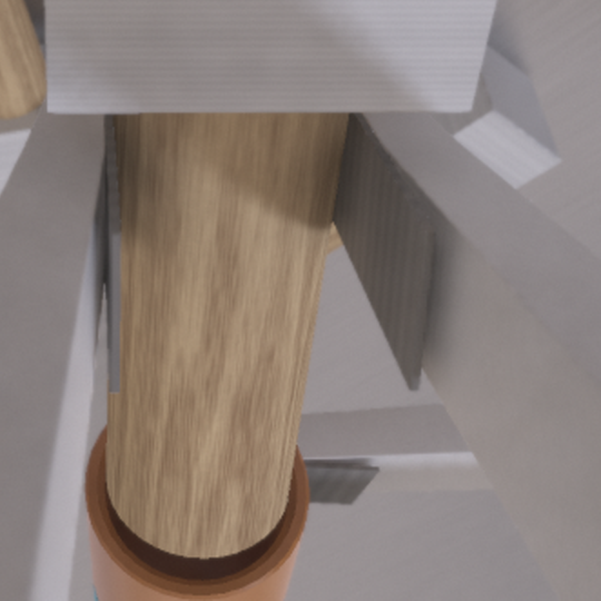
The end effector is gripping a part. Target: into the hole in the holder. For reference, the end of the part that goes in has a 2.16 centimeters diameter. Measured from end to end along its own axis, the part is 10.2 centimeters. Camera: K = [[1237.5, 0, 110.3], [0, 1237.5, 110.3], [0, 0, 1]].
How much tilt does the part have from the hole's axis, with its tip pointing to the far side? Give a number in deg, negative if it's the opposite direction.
-14
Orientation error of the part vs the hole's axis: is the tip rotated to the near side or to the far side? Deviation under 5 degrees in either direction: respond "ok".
Near side
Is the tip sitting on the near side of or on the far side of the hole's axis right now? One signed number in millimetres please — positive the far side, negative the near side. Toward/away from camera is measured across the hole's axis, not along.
0
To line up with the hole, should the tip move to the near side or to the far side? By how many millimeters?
0 mm
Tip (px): x=197, y=476
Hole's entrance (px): x=196, y=483
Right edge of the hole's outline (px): x=289, y=494
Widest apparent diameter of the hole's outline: 186 px
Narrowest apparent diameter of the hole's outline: 177 px
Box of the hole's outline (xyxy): [105, 398, 289, 577]
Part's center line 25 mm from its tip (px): x=210, y=330
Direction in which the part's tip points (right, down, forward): [-0.01, 0.80, 0.60]
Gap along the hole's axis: 3 mm
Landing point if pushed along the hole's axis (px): x=196, y=485
